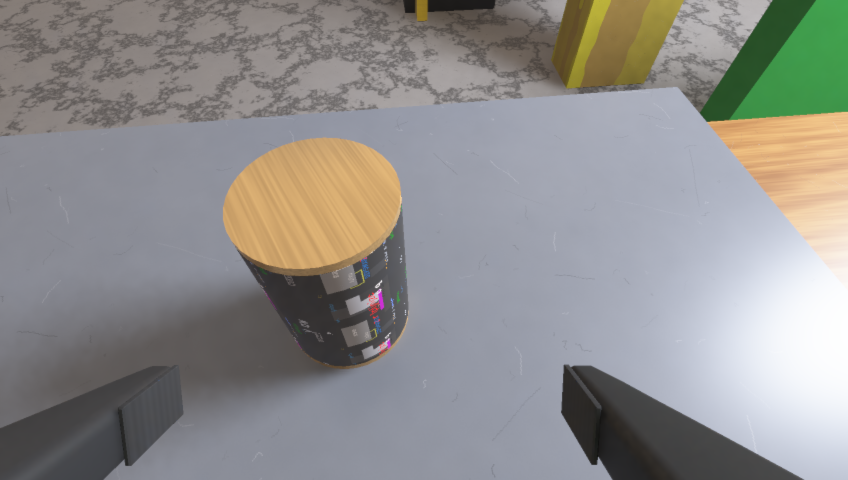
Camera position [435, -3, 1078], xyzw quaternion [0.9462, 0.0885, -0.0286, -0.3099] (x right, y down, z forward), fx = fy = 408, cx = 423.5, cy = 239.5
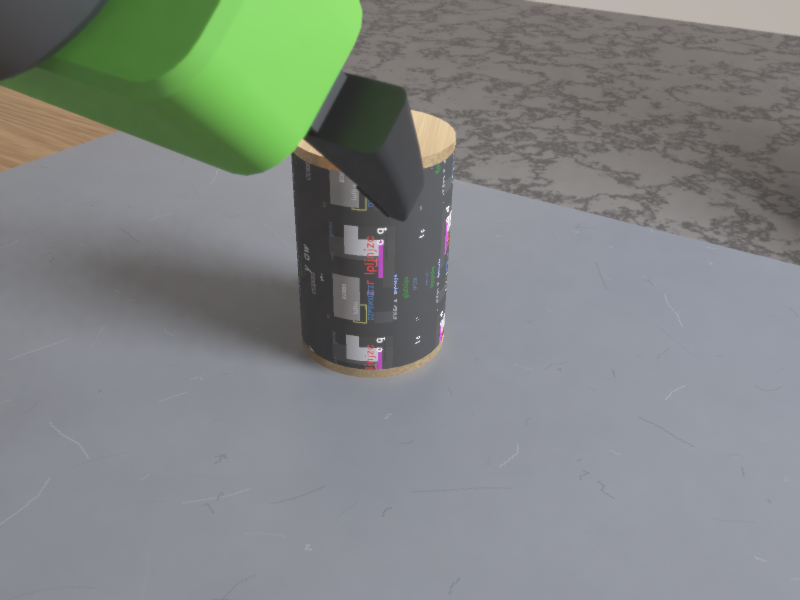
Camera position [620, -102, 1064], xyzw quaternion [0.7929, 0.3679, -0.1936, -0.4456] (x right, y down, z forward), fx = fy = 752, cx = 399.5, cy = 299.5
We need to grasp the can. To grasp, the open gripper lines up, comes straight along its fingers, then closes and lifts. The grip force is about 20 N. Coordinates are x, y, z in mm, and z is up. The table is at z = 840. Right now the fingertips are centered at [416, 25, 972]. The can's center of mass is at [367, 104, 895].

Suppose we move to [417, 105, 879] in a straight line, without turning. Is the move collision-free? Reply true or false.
false
